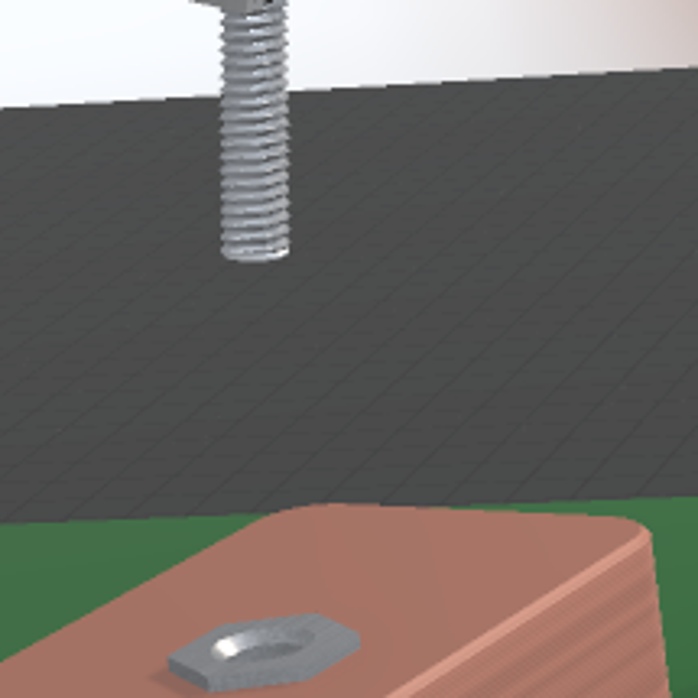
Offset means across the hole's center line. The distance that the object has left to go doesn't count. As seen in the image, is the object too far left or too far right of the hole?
Too far right

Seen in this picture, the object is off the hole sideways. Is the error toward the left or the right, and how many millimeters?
Toward the right, 5 mm

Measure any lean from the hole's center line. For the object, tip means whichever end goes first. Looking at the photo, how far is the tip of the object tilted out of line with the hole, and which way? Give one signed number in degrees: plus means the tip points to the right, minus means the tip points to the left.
-7°

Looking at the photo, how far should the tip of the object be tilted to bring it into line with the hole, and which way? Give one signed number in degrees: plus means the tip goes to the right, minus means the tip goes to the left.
7°

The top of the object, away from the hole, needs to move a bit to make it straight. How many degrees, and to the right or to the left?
7° to the left

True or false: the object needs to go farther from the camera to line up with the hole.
False

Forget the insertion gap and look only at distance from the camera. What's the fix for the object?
Move it toward the camera.
